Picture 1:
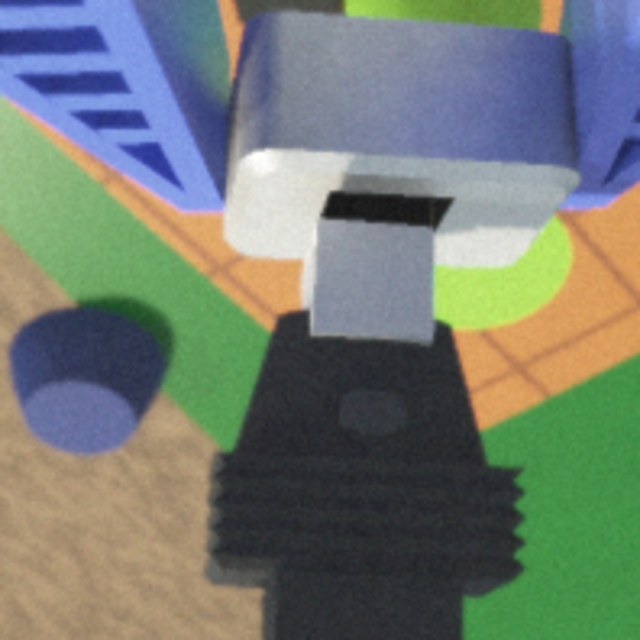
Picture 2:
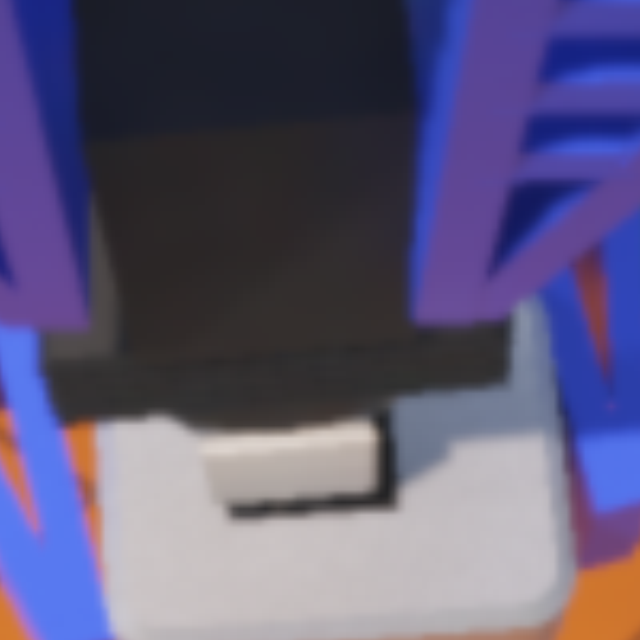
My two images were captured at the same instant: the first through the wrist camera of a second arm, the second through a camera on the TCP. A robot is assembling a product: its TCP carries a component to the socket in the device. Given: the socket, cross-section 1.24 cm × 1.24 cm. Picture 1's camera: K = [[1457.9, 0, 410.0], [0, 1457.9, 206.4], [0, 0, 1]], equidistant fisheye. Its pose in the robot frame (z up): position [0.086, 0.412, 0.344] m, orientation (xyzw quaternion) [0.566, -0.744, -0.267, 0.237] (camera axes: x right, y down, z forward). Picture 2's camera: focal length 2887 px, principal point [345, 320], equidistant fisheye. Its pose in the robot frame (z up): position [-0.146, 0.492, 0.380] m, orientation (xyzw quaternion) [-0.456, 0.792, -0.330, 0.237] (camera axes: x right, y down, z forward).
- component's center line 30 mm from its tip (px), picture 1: [359, 542]
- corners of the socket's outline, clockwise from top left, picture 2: [215, 358], [386, 346], [401, 510], [226, 522]
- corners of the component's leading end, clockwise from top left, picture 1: [319, 218], [431, 227], [411, 264], [306, 256]
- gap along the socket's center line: 3 mm
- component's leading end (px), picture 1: [367, 242]
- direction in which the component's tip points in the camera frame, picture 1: [0.01, -0.93, 0.37]
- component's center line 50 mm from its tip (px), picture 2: [252, 120]
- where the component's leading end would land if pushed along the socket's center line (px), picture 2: [286, 436]
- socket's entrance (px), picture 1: [381, 217]
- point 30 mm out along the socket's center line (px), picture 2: [310, 274]
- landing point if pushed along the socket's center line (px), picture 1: [367, 216]
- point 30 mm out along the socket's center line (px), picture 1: [386, 514]
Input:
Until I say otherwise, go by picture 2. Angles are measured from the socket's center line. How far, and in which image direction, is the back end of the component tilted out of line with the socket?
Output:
2° to the left
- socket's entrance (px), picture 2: [307, 433]
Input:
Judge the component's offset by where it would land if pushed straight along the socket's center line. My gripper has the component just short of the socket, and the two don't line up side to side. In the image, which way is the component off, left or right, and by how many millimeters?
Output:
Left, 2 mm
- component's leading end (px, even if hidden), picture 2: [286, 423]
